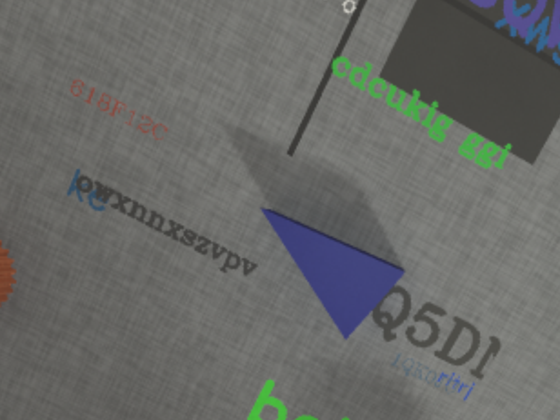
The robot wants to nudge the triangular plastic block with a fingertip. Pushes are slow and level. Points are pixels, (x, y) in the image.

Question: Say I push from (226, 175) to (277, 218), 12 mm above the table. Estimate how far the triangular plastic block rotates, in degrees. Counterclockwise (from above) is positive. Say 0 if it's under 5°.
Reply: 0
